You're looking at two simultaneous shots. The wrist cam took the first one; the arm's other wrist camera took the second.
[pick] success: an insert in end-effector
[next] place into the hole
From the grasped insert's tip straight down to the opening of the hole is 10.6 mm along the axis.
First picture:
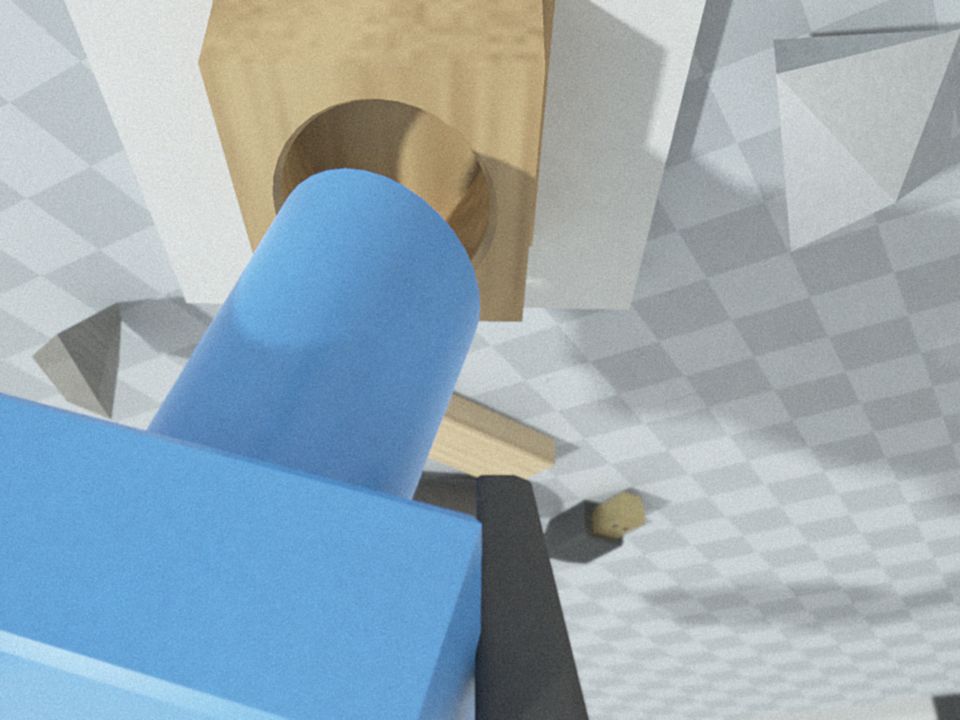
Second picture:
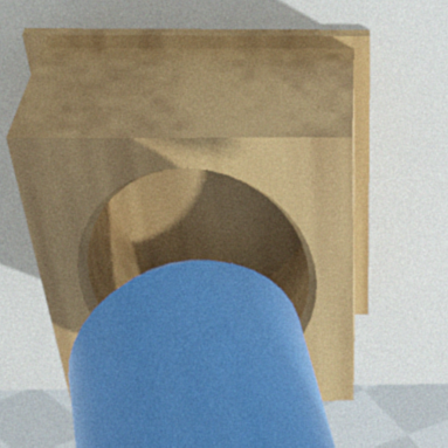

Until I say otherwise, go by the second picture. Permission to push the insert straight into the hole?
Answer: No. Swing the insert's tail end 17° left, pivoting on its tip. Then guide it straight in.
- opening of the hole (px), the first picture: (386, 213)
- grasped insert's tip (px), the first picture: (381, 276)
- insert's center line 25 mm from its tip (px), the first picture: (304, 435)
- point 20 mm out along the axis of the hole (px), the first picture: (376, 338)
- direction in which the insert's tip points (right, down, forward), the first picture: [0.28, -0.76, 0.59]
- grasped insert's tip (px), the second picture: (188, 353)
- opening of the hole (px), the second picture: (199, 283)
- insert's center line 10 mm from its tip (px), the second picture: (202, 428)
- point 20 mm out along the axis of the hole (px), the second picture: (176, 422)
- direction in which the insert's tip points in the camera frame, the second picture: [-0.32, -0.63, 0.71]
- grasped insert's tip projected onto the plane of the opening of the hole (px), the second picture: (199, 284)
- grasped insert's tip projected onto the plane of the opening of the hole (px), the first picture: (386, 213)
